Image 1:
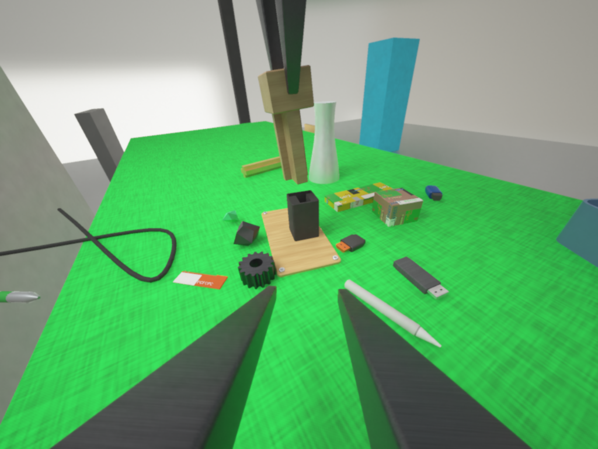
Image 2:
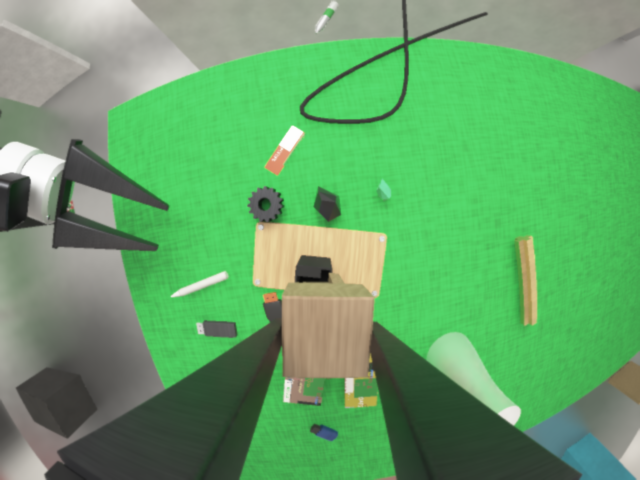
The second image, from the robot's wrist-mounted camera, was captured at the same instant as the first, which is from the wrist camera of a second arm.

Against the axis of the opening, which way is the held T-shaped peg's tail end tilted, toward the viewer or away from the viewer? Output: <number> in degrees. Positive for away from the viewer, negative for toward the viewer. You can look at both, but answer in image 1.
0

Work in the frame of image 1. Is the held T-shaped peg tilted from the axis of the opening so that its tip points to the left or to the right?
Right

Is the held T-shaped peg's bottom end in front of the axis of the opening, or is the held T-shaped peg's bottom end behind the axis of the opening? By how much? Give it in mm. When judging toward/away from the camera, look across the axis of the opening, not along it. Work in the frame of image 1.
Behind, 6.3 mm

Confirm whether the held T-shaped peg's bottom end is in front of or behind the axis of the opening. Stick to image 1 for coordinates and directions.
Behind
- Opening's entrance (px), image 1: [302, 196]
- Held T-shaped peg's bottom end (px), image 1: [298, 179]
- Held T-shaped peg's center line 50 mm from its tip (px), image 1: [291, 132]
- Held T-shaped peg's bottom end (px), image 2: [320, 290]
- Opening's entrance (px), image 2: [312, 284]
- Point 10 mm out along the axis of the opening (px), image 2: [312, 287]
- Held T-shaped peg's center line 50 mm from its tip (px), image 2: [322, 307]
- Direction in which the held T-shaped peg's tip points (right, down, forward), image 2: [-0.01, -0.05, 1.00]
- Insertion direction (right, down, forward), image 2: [0.02, -0.13, 0.99]
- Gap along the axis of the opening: 18.0 mm
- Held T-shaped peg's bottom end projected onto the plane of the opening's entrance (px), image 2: [320, 283]
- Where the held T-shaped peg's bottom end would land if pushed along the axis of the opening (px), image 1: [299, 194]
